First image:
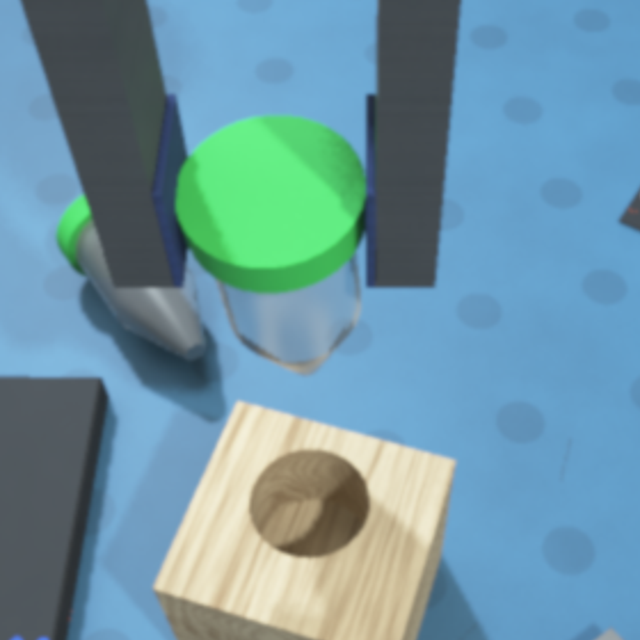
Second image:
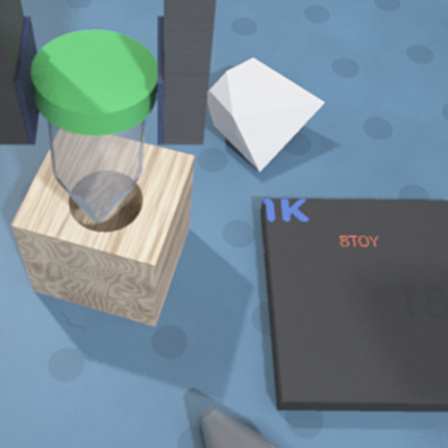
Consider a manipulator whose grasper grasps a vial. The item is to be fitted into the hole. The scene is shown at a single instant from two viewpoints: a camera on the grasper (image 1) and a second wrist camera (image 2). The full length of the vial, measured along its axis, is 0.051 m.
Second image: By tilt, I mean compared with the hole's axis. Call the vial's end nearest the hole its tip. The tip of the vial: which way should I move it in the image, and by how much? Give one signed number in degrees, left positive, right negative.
-4°
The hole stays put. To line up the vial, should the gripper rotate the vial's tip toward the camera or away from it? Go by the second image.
Rotate the tip 5° away from the camera.
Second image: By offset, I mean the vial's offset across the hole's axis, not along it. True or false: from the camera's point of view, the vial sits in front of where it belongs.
True
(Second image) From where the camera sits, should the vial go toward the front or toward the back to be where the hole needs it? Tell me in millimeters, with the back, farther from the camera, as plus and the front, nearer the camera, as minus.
+18 mm
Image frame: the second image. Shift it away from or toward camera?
Away
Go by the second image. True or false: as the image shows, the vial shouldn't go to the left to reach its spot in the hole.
True
